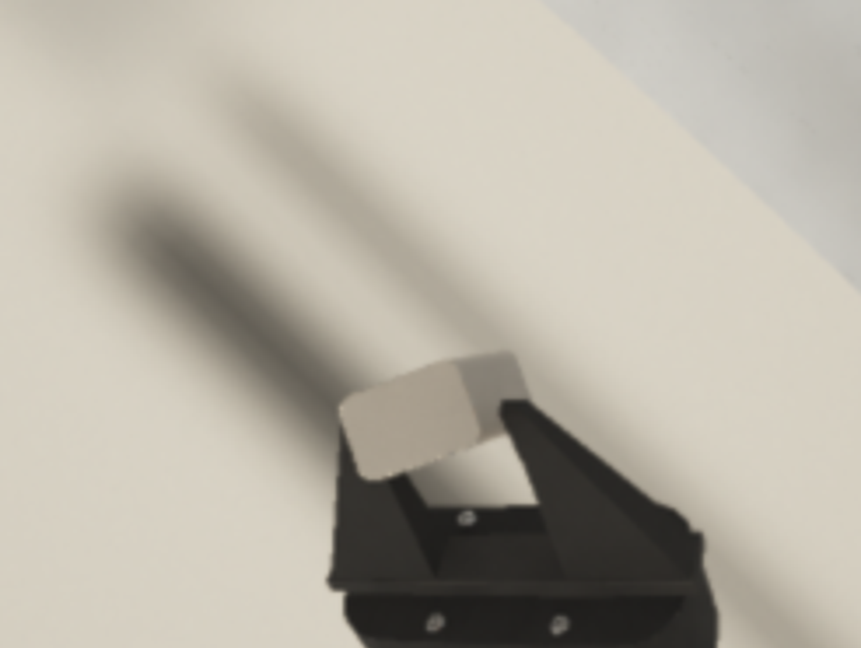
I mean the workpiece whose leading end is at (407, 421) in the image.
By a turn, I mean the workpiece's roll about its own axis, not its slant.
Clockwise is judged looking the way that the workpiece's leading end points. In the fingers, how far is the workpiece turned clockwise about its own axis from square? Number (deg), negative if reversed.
16.4
